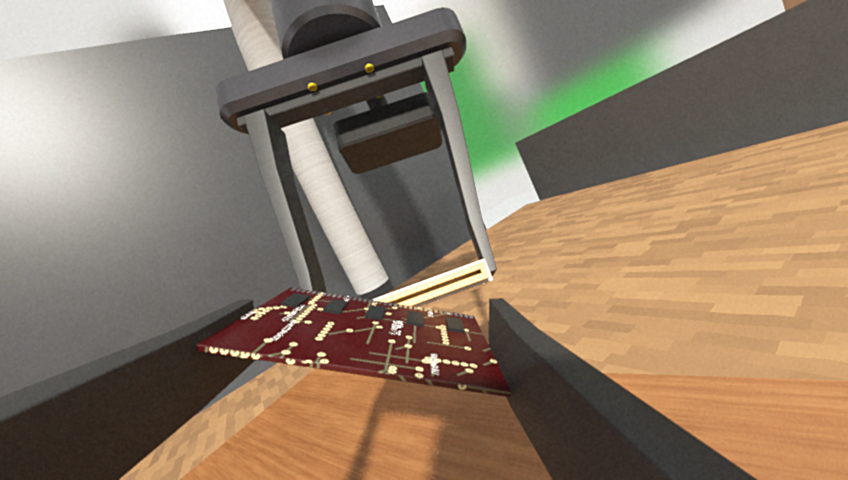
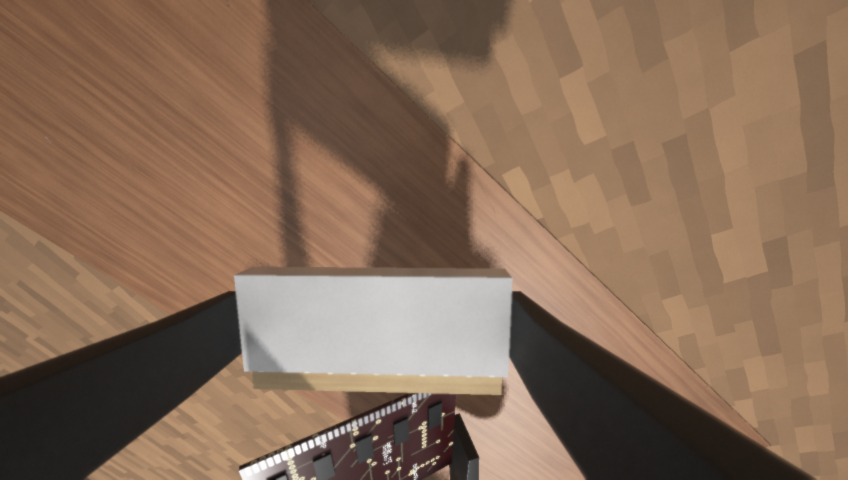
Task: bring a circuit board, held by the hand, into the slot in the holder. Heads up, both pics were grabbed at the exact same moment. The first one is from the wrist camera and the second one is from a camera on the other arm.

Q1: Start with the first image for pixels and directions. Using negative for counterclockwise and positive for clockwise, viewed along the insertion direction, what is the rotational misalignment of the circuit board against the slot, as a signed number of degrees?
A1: +29.3°
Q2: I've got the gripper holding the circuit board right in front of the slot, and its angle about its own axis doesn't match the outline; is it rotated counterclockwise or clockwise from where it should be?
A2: It's rotated 29.3° clockwise from where it should be.
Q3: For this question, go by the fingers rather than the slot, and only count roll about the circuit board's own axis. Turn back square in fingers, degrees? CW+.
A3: -9.3°
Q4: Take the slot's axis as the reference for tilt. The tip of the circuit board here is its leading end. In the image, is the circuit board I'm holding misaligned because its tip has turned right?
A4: No
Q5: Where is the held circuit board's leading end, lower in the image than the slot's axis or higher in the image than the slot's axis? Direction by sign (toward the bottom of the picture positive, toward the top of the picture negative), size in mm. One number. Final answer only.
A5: 1
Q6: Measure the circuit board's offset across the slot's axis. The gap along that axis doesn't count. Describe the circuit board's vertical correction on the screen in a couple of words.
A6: Move it up
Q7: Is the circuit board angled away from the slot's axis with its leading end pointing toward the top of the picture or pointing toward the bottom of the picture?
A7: up
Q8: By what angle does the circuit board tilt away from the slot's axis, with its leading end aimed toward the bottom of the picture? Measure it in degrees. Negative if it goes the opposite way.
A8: -17.0
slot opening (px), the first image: [400, 300]
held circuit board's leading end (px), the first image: [382, 303]
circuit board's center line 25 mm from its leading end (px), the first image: [374, 324]
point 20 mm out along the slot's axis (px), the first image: [391, 298]
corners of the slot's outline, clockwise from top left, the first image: [321, 326], [477, 269], [479, 273], [322, 331]
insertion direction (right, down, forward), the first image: [0.08, 0.20, 0.98]
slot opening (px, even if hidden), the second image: [377, 385]
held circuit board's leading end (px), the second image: [361, 415]
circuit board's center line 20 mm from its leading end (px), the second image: [366, 450]
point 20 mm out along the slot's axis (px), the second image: [378, 439]
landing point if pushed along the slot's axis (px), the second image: [360, 385]
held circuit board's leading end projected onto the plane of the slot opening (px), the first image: [387, 303]
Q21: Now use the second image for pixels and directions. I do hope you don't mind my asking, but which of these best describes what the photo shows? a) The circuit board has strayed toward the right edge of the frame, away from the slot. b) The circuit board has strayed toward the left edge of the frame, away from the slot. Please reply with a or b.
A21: b
